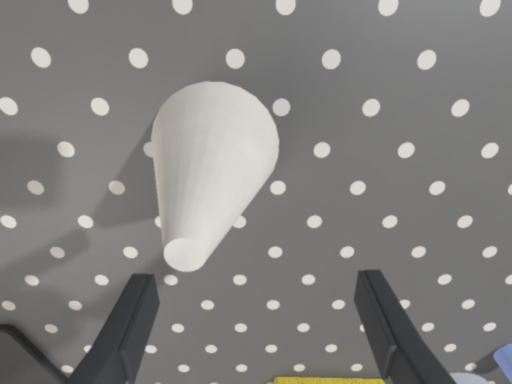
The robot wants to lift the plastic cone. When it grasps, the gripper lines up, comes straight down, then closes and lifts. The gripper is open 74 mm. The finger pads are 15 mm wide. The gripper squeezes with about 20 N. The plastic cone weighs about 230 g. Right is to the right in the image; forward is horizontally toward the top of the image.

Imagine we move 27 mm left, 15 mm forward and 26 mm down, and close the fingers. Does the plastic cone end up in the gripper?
Yes
